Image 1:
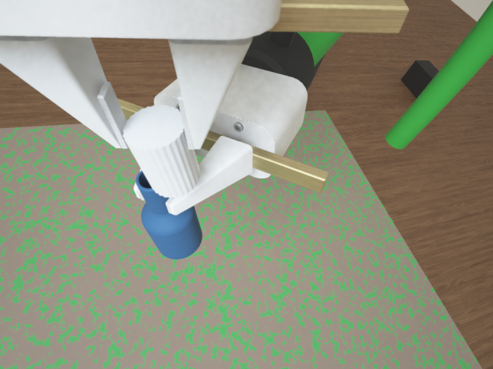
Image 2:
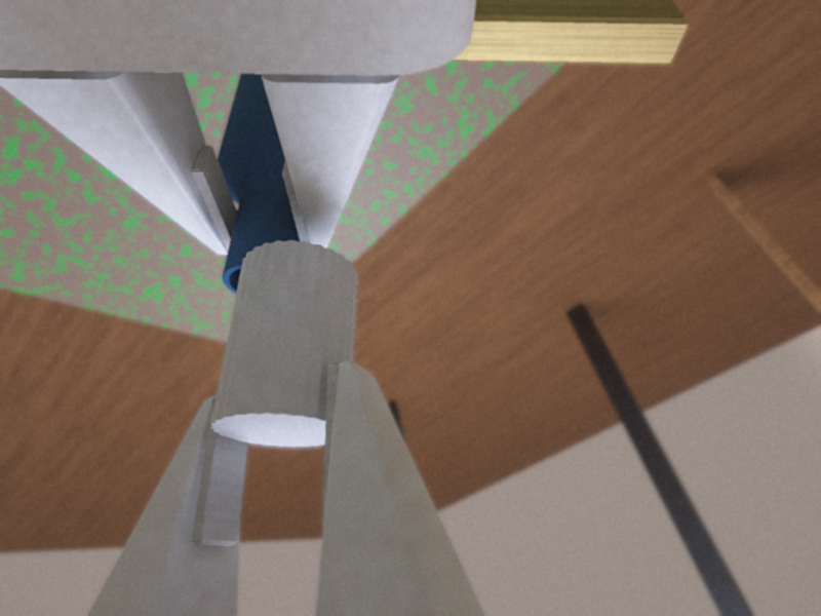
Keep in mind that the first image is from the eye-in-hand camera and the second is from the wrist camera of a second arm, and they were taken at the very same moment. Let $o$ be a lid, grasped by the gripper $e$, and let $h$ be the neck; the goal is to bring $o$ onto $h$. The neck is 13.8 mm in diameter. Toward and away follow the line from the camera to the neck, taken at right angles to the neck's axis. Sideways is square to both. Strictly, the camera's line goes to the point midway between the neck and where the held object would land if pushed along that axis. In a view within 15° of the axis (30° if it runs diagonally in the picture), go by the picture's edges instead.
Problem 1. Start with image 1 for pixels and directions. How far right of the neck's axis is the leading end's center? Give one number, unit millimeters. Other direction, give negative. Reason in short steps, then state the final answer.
Leading end at (175, 176), neck at (152, 177)
Gap along the axis ≈ 0.6 mm
Pushed straight on, it lands at (175, 177)
Its miss has a component of 22.2 px right
Scale that way ≈ 2.47 px/mm
Offset = 22.2 / 2.47 = 9.0 mm
Final answer: +9.0
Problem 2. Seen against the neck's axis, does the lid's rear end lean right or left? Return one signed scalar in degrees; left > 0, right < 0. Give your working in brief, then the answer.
Leading end at (175, 176)
20 mm back along its center line: (162, 144)
If it were straight, that would be at (163, 142)
The difference has a component of 2.3 px left
At about 2.84 px/mm, that's 2.3 / 2.84 = 0.8 mm
Its rear end leans asin(0.8 / 20) = 2° that way, so its leading end points right
Final answer: +2
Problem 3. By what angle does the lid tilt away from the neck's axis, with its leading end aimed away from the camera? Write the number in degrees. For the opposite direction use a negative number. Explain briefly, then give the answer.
Leading end at (175, 176)
20 mm back along its center line: (162, 144)
If it were straight, that would be at (163, 142)
The difference has a component of 0.9 px toward the camera
At about 1.97 px/mm, that's 0.9 / 1.97 = 0.5 mm
Its rear end leans asin(0.5 / 20) = 1° that way, so its leading end points away from the camera
Final answer: +1
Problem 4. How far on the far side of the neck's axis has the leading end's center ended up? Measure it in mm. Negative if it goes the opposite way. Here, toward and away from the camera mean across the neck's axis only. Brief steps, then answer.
Image 1: leading end at (175, 176), neck at (152, 177)
Image 2: leading end at (301, 273), neck at (259, 284)
Let g be the gap along the axis, d the offset away from image 1's camera, and s the offset to the right in image 1
s ≈ 9.0 mm
In image 1 it looks -3.3 mm out along the axis: 0.66 g + 0.75 d - 0.04 s = -3.3
In image 2 it looks -3.3 mm out along the axis: 0.85 g - 0.16 d - 0.51 s = -3.3
Solving: g = 0.7 mm, d = -4.5 mm
Final answer: -4.5
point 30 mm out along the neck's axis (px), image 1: (127, 123)
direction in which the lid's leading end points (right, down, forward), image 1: [0.04, 0.55, 0.83]
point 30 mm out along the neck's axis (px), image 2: (231, 439)
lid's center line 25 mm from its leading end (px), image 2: (284, 405)
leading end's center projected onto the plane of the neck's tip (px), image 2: (301, 270)
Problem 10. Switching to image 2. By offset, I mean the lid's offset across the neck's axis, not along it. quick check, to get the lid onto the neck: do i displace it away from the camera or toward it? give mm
away from the camera, 6.9 mm
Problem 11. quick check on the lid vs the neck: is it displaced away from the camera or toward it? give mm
toward the camera, 6.9 mm
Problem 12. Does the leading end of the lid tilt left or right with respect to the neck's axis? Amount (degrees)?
0 degrees
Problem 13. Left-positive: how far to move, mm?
7.2 mm
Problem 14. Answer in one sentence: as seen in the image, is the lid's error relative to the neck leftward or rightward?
Its error is rightward.
